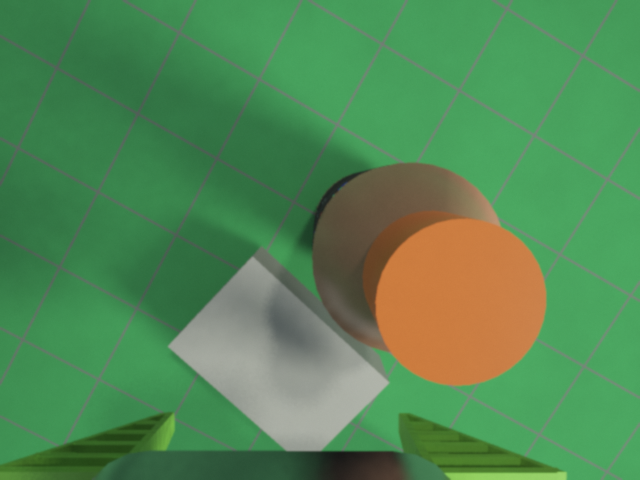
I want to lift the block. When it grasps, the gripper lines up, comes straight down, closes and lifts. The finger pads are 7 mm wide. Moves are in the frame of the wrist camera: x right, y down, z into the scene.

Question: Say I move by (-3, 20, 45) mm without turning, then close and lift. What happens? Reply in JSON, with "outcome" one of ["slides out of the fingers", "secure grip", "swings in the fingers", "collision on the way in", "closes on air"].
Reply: {"outcome": "slides out of the fingers"}
